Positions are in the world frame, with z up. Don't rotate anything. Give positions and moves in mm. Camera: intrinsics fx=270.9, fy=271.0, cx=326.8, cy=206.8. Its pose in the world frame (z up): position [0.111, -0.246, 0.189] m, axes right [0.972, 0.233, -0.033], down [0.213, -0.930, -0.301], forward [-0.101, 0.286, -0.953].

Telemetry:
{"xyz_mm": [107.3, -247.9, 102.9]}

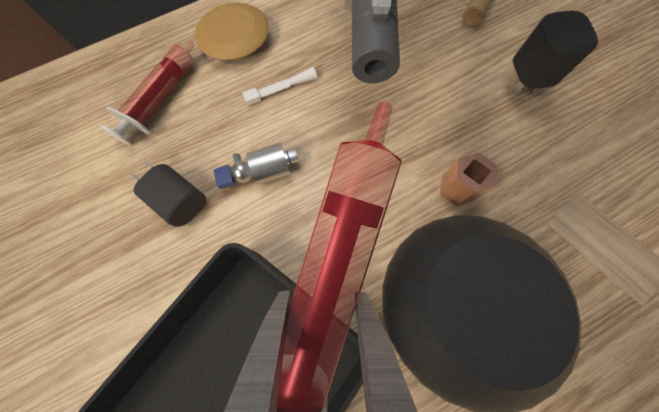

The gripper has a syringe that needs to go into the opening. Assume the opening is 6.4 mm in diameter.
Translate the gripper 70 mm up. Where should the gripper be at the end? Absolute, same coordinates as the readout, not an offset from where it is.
[107.3, -247.9, 172.9]

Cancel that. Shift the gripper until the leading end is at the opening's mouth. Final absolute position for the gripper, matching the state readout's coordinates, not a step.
[102.4, -237.3, 104.5]
